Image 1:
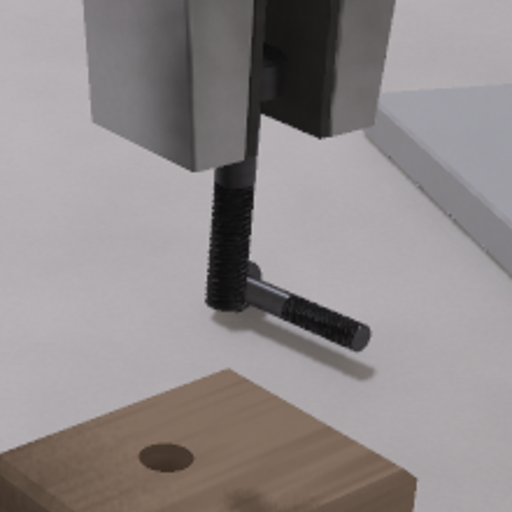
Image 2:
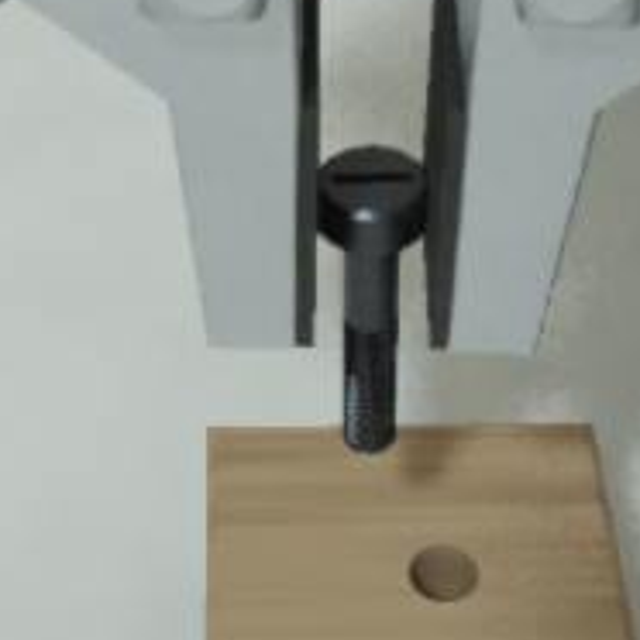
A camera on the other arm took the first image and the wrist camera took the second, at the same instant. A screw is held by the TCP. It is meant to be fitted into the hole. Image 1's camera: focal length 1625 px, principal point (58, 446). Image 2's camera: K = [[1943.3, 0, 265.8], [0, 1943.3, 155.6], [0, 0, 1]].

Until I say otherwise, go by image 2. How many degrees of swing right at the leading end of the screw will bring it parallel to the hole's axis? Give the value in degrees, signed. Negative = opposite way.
-1
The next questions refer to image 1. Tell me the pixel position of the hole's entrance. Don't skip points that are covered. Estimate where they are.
(166, 457)
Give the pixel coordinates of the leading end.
(225, 303)
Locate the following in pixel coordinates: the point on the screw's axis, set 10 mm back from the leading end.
(232, 207)
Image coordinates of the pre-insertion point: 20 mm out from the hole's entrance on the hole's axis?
(173, 275)
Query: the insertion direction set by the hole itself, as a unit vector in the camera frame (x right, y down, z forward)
[0.00, 0.86, 0.52]
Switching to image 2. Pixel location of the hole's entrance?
(443, 573)
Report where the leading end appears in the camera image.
(369, 436)
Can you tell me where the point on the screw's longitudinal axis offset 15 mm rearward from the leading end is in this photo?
(370, 287)
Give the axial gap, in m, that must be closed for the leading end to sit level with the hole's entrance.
0.0154 m
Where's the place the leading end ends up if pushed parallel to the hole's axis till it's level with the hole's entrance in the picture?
(362, 569)
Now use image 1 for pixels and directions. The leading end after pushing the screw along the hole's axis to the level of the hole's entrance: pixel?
(217, 440)
